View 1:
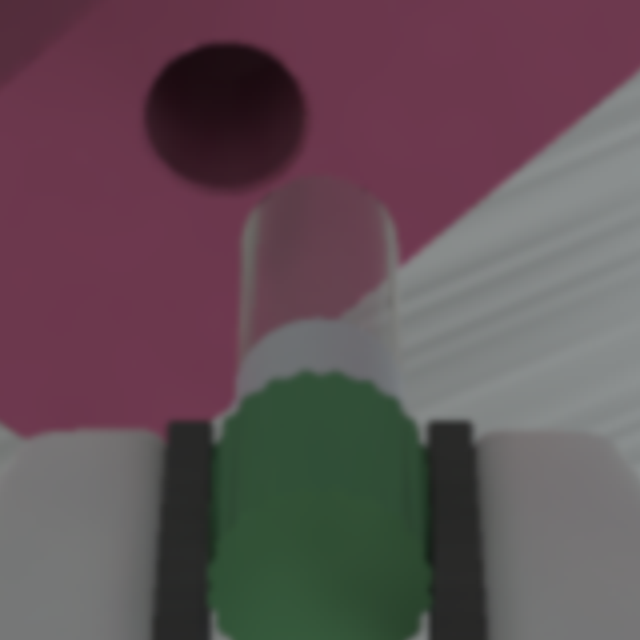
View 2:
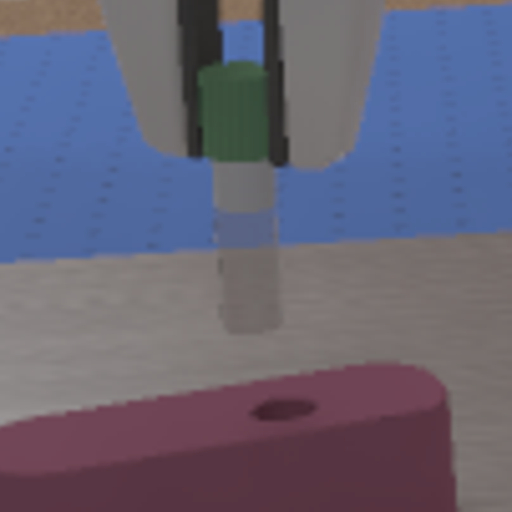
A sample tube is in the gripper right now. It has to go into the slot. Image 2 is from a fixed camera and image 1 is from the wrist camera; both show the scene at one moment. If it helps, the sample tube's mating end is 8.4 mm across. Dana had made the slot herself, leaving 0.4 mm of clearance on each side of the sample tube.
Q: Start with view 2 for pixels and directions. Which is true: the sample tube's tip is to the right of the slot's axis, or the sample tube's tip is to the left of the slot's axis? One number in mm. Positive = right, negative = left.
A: -3
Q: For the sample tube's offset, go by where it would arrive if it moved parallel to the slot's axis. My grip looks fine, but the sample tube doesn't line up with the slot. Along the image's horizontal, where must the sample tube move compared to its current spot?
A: To the right of it.
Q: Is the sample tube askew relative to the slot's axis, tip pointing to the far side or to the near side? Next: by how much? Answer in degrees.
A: Far side, 1 degree
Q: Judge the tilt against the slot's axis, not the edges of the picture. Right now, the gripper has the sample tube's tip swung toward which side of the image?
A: Left
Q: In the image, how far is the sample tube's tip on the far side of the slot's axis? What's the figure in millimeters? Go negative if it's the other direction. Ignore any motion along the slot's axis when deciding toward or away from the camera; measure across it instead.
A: 5
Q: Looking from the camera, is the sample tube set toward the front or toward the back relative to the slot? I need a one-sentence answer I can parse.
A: It is set toward the back.
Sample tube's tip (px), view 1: (319, 238)
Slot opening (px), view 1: (224, 118)
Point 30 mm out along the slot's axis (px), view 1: (237, 368)
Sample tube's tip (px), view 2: (252, 326)
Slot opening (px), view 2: (283, 408)
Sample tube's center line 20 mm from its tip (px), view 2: (244, 186)
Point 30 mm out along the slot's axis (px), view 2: (263, 198)
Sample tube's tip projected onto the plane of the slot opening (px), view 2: (260, 400)
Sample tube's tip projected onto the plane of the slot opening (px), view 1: (311, 155)
